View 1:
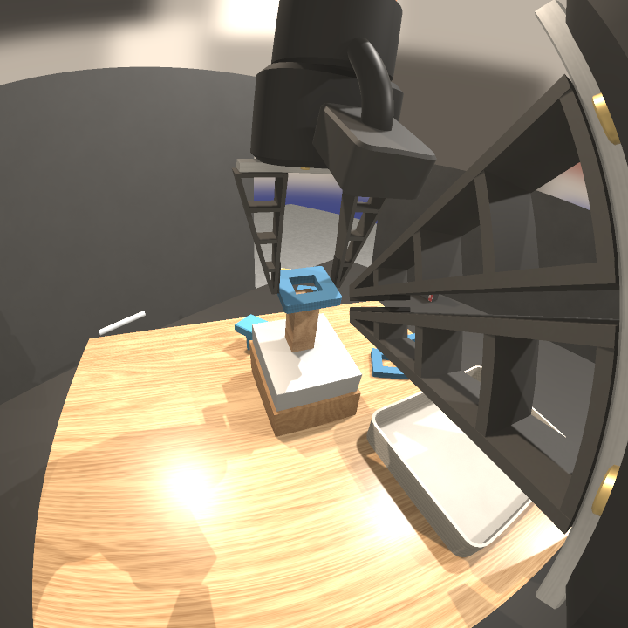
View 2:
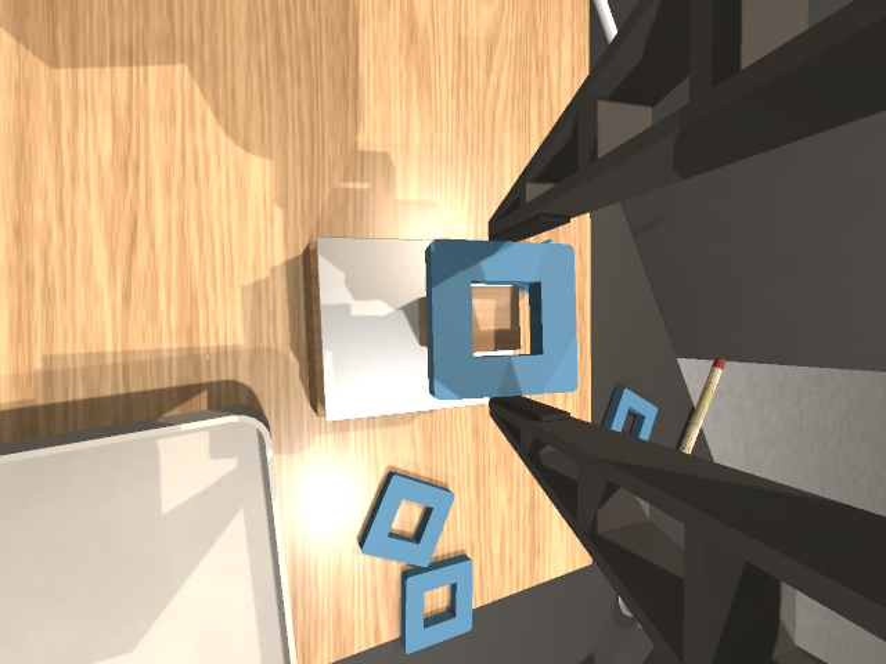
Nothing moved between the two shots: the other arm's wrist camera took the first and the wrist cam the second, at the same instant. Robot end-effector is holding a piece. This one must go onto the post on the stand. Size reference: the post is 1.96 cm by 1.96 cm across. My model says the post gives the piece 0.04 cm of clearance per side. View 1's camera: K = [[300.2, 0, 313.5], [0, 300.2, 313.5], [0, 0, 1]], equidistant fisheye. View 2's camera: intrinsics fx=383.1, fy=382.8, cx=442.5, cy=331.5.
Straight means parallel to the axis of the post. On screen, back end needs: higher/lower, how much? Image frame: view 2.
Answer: Lower, 2°

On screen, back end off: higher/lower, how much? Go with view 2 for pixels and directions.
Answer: Higher, 2°

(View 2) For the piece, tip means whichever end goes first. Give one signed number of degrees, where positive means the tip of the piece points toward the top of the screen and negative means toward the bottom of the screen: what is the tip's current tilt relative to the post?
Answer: -2

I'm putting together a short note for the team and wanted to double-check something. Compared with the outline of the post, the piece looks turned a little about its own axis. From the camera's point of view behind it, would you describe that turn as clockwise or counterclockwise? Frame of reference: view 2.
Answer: Clockwise

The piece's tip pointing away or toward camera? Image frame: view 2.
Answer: away
